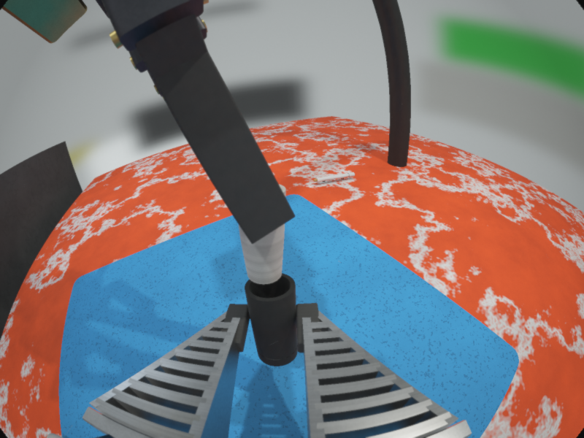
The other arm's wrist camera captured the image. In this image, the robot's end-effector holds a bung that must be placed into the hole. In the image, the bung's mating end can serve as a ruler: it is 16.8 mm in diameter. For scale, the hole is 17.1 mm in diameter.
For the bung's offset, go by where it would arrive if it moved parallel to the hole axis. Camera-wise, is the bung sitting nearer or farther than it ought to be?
farther
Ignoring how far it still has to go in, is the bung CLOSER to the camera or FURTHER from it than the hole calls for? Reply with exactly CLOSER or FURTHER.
FURTHER
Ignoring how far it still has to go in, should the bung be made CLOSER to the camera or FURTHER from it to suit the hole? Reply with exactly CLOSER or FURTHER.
CLOSER
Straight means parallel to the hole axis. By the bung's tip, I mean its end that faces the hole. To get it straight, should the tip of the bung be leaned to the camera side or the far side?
Lean it 7° to the camera side.
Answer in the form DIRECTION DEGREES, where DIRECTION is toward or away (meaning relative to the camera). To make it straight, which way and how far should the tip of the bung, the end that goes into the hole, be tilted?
toward 7
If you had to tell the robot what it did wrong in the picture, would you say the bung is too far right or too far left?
I'd say it's too far left.
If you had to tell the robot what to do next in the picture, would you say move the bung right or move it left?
I'd say move it right.
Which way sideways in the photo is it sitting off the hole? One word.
left
